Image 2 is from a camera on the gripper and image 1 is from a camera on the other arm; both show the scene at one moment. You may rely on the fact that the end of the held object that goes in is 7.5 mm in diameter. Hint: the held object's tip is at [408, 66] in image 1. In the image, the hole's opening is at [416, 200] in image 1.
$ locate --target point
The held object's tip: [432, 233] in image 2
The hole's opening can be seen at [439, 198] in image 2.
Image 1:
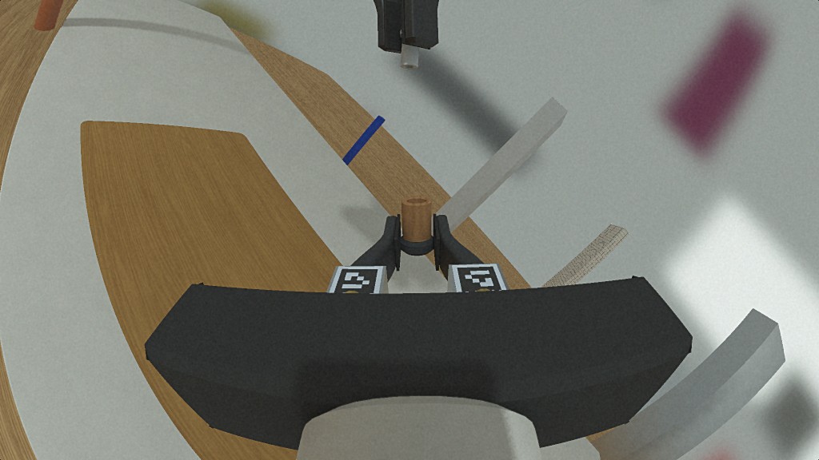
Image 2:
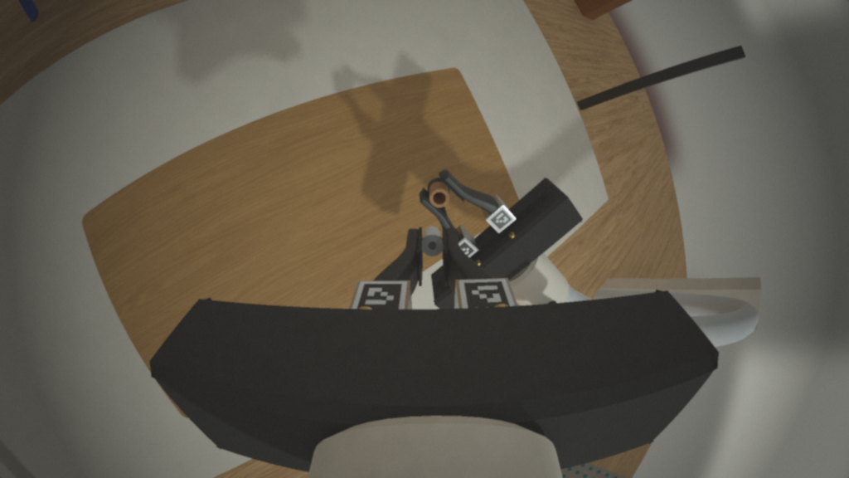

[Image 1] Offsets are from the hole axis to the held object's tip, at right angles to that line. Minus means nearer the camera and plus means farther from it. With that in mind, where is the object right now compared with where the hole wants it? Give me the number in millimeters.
+6 mm

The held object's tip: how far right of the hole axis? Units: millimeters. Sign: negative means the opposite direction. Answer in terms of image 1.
-2

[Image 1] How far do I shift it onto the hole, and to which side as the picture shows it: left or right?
2 mm to the right

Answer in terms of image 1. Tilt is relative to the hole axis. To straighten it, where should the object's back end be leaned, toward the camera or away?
It should be leaned toward the camera.

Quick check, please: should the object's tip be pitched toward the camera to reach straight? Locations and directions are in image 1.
No

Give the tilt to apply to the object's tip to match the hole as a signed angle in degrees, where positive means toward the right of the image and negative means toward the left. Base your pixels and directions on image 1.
+6°

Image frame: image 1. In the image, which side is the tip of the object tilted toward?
Left
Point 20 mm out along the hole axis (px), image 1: [415, 154]
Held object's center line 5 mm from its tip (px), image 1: [409, 56]
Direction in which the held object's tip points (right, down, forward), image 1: [-0.07, 0.96, 0.29]
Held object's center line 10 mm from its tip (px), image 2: [432, 240]
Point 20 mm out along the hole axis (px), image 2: [440, 209]
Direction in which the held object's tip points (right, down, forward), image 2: [0.02, -0.33, 0.94]
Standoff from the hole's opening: 58 mm
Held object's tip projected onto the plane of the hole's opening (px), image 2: [431, 194]
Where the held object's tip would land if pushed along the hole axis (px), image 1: [412, 196]

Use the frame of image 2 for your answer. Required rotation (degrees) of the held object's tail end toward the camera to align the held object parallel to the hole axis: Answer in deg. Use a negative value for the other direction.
-8
